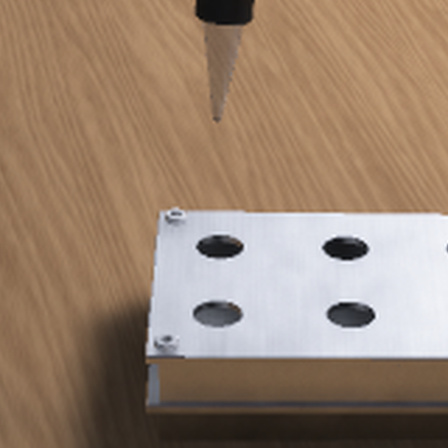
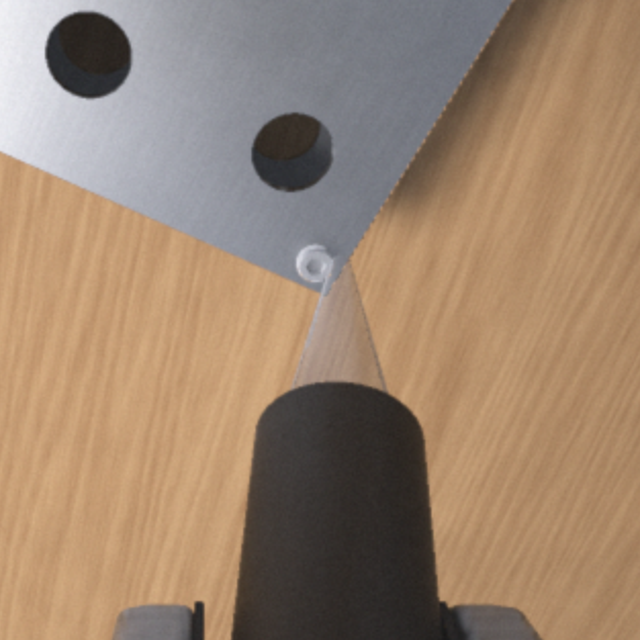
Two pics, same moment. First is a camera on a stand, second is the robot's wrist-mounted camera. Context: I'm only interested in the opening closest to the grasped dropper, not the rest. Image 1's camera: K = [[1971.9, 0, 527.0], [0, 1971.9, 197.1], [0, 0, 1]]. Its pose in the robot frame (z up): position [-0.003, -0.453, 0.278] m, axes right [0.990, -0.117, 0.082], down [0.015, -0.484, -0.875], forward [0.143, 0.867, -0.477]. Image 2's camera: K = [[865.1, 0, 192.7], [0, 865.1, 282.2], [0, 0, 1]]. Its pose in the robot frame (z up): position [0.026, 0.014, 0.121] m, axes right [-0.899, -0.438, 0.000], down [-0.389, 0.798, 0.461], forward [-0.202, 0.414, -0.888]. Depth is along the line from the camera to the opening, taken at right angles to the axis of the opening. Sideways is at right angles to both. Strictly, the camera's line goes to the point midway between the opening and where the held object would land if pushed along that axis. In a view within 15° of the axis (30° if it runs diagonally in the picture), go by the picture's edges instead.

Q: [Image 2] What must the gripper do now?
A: Tilt the grasped dropper's tail end 11 degrees to the right and 6 degrees toward the viewer, pivoting on its tip. Shift the grasped dropper 1.7 mm to the left. Then guide it straight in.
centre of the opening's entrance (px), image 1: [220, 246]
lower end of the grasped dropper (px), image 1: [216, 120]
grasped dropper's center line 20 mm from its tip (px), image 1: [221, 50]
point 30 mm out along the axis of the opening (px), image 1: [221, 155]
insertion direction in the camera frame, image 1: [-0.08, 0.87, 0.48]
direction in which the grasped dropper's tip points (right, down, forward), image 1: [-0.11, 0.96, 0.27]
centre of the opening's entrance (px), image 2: [292, 153]
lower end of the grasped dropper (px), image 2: [340, 262]
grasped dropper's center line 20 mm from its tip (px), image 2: [339, 373]
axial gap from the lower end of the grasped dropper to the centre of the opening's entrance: 41.9 mm
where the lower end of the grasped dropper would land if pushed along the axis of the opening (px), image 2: [302, 150]
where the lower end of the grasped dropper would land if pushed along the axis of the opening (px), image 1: [215, 248]
